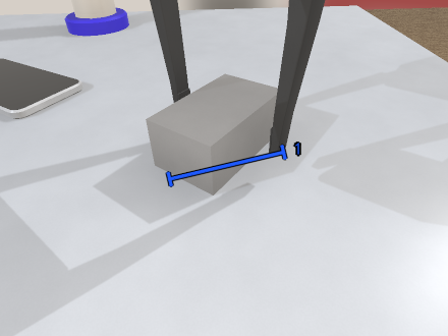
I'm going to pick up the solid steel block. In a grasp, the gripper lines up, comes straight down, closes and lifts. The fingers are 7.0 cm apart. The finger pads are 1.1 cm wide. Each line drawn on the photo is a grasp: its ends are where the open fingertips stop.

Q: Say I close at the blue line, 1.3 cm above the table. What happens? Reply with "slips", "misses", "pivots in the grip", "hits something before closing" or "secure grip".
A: slips
